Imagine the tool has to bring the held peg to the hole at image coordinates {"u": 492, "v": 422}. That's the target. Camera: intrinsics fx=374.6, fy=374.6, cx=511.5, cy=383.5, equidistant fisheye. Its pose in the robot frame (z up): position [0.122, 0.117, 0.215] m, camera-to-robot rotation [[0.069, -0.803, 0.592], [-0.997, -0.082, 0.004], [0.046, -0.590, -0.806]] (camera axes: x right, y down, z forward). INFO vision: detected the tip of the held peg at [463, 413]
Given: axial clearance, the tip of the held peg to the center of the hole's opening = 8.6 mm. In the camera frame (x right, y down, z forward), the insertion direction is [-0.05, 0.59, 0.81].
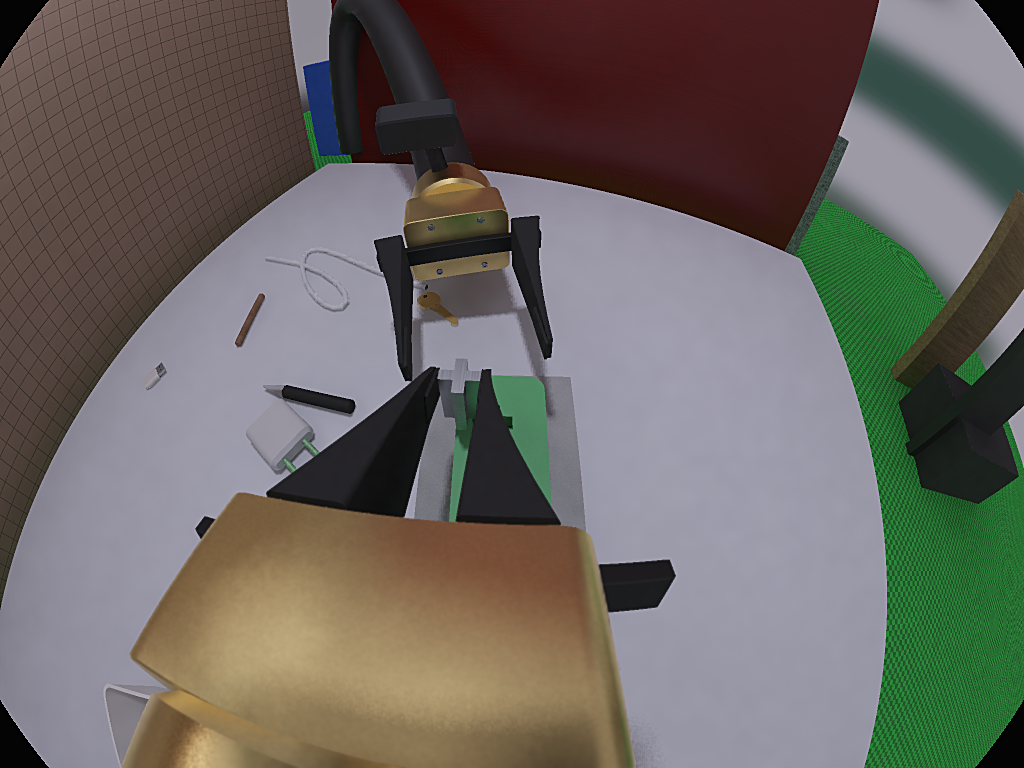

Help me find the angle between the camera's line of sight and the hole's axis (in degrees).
30 degrees

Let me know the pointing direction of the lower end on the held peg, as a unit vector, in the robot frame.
[0.00, 0.00, -1.00]

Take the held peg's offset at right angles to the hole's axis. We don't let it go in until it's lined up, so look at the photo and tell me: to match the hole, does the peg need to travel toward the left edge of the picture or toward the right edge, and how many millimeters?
Toward the right edge, 14.5 mm

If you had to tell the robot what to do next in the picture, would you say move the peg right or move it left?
I'd say move it right.

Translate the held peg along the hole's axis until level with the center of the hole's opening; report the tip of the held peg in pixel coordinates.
[464, 422]

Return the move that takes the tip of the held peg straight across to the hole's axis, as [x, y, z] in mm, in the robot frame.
[1.4, -14.4, 0.0]

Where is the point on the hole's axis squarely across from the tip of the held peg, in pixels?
[492, 413]

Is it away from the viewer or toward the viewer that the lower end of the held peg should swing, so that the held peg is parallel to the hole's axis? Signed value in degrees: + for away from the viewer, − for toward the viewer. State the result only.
0

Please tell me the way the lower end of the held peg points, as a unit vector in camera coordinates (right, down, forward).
[-0.05, 0.59, 0.81]

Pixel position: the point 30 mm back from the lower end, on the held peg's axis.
[459, 377]

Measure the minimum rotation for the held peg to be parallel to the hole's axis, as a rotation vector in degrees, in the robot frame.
[0, 0, 0]
